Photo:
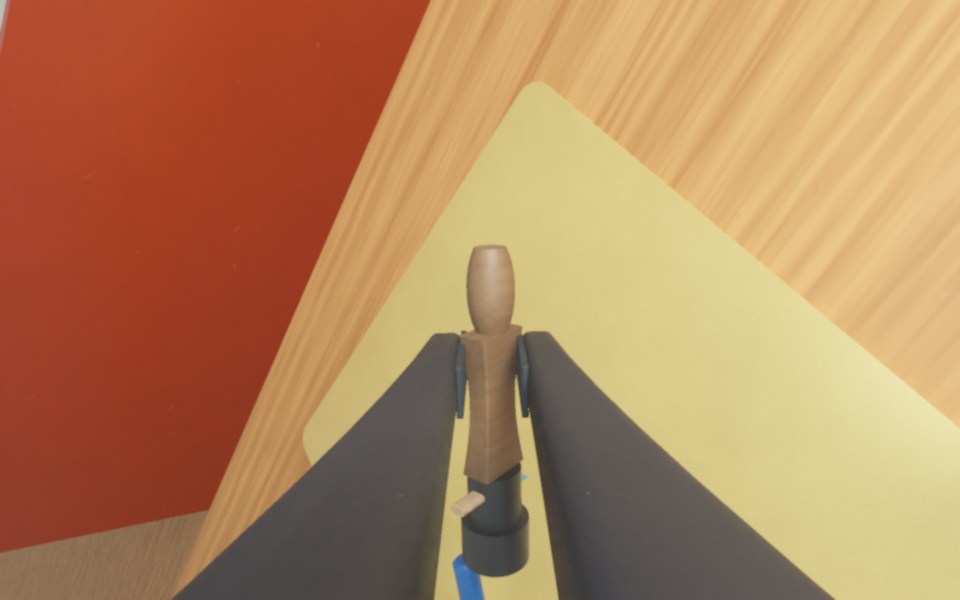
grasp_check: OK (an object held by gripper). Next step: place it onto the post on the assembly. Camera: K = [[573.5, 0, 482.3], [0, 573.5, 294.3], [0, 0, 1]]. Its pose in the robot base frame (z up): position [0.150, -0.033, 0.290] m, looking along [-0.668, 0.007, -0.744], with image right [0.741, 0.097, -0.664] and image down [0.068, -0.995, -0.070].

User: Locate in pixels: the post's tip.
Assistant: [464, 558]

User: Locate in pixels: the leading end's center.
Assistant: [495, 554]

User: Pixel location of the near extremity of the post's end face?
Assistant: [465, 565]

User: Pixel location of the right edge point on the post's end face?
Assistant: [473, 556]

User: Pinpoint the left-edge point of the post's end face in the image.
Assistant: [455, 561]

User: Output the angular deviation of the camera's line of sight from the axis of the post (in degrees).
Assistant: 53°

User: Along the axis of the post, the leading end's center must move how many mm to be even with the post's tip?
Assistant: 1.5 mm

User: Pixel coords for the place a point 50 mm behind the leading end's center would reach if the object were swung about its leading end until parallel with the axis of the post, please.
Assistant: [458, 354]

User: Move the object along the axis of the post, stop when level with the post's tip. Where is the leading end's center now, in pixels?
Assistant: [496, 560]

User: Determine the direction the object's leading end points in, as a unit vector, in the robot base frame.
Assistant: [-0.07, -0.97, -0.25]

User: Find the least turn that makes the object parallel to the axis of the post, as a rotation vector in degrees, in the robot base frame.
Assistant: [6, -2, 6]

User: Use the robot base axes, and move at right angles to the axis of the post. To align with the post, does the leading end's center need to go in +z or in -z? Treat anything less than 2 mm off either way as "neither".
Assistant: +z

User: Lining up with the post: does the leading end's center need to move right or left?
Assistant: Left

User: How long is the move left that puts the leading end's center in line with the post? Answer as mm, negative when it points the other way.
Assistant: 7.4

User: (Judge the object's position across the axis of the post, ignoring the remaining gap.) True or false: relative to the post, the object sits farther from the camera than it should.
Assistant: False

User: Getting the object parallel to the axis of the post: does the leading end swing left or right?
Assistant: Right

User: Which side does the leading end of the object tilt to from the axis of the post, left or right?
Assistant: Left
